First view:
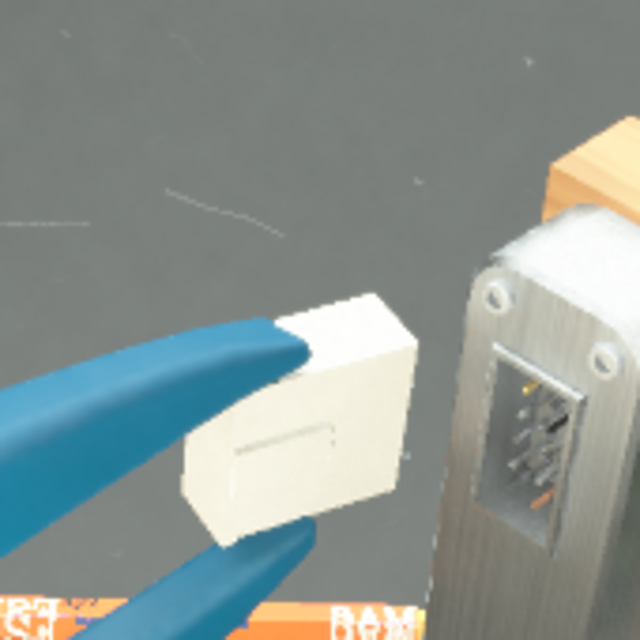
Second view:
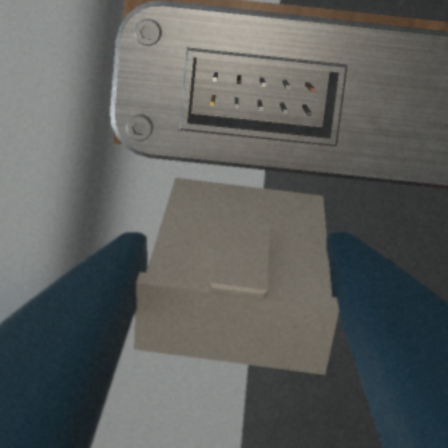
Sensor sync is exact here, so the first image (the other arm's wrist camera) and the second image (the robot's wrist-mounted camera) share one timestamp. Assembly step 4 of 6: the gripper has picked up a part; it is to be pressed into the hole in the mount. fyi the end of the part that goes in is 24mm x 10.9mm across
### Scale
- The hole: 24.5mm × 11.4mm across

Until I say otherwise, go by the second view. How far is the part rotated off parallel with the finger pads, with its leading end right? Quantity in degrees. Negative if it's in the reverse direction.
4
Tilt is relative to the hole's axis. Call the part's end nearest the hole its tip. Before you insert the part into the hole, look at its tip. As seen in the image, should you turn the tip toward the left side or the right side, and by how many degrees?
The left side, 4 degrees
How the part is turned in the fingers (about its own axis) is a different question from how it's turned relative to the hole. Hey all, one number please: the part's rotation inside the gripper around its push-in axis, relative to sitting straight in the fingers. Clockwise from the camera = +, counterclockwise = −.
6°
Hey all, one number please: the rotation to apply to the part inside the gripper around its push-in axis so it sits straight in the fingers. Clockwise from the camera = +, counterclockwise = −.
-6°
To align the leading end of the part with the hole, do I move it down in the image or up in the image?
Up
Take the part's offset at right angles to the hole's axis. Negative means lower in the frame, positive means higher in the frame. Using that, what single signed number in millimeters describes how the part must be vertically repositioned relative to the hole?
+19 mm
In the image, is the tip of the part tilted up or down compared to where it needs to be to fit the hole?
up
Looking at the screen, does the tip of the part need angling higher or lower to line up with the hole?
Lower
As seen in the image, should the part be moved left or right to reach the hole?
Right
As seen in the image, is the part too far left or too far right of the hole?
Too far left
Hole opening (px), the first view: [521, 454]
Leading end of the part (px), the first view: [386, 392]
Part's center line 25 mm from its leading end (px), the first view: [211, 443]
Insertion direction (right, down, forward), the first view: [0.76, -0.49, 0.43]
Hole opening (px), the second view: [262, 98]
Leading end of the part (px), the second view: [245, 213]
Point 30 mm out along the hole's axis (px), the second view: [272, 133]
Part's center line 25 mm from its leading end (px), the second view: [233, 326]
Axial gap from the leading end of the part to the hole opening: 4 mm
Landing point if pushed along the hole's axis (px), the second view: [245, 205]
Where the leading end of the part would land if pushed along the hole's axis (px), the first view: [409, 377]
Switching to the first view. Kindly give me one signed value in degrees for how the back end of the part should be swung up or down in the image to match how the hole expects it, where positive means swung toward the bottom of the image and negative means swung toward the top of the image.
+15°
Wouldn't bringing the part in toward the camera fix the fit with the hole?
Yes
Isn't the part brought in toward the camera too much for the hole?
No
